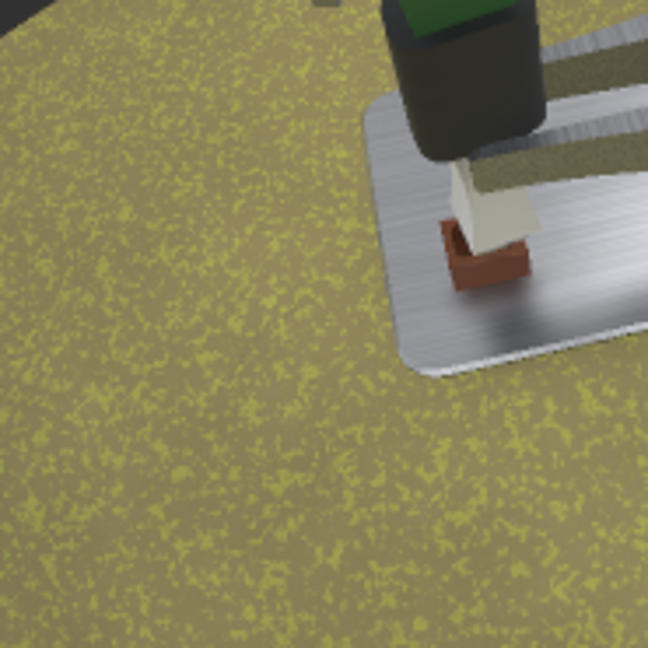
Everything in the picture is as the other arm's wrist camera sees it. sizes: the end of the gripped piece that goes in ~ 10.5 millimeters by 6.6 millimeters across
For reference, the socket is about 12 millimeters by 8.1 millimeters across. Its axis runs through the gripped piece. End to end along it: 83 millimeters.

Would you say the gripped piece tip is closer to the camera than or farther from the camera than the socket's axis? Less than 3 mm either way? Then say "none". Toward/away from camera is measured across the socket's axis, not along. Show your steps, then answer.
Tip at (498,233), socket at (483,235)
Gap along the axis ≈ 7.6 mm
Pushed straight in, it lands at (502,255)
Its miss has a component of 23.7 px closer to the camera
Scale that way ≈ 4.35 px/mm
Offset = 23.7 / 4.35 = 5.4 mm
Final answer: closer

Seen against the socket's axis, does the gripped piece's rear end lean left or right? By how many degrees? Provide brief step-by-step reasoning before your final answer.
Tip at (498,233)
50 mm back along its center line: (465,48)
If it were straight, that would be at (467,49)
The difference has a component of 1.5 px left
At about 6.71 px/mm, that's 1.5 / 6.71 = 0.2 mm
Its rear end leans asin(0.2 / 50) = 0° that way
Final answer: 0°

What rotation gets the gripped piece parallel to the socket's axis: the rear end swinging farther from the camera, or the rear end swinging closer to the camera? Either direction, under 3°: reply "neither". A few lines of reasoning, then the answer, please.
If it were straight, the gripped piece would be seen about 34° from end-on
It's seen about 34° from end-on
Its rear end leans 34 - 34 = 0°
Final answer: neither

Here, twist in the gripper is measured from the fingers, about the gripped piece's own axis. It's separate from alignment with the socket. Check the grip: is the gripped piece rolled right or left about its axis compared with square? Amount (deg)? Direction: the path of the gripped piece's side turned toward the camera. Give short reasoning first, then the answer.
Across its tip, its midline runs from (473,243) to (523,224)
Square in the fingers, that would run from (472,239) to (525,227)
So it's rolled about 10° right
Final answer: right, 10°
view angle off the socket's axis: 34°
